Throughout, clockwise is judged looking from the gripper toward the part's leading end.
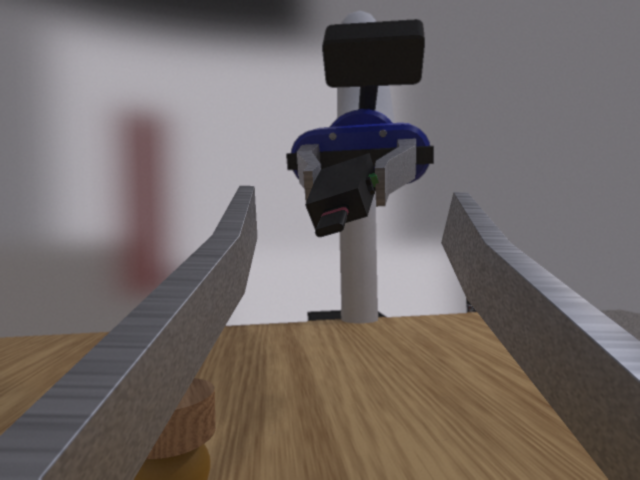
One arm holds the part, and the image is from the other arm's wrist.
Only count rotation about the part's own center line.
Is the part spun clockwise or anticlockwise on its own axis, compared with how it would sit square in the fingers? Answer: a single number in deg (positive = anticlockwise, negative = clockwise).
-16
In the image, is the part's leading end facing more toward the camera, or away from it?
toward
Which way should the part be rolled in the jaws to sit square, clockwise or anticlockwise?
anticlockwise
